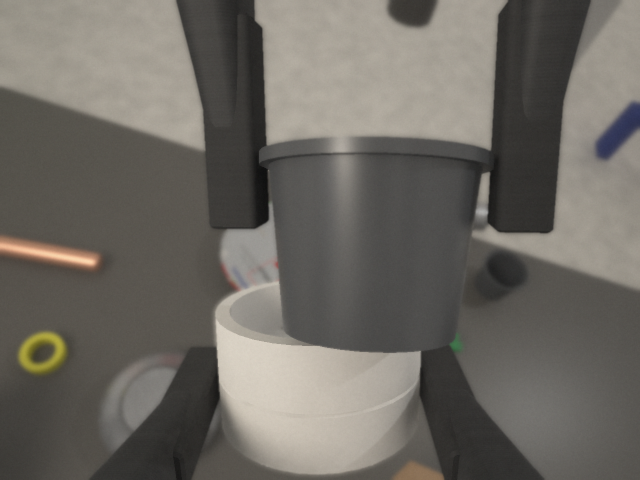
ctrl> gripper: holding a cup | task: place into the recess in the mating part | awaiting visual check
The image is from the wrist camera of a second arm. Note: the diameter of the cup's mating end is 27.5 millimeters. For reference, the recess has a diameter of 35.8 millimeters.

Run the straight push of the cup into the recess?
No. Tilt the cup's tail end 2° left and 9° towards the camera, pivoting on its leading end. Move the cup 0.9 cm left and 1.9 cm away from the camera. Then push it straight in.
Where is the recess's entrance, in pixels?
[318, 304]
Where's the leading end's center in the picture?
[368, 329]
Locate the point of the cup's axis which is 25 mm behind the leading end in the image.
[373, 174]
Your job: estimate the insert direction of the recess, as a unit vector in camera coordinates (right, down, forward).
[0.01, 0.98, 0.19]
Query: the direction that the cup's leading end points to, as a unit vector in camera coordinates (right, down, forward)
[-0.03, 1.00, 0.04]
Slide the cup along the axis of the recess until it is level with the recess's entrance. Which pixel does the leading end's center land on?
[368, 342]
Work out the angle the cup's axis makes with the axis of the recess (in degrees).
9°
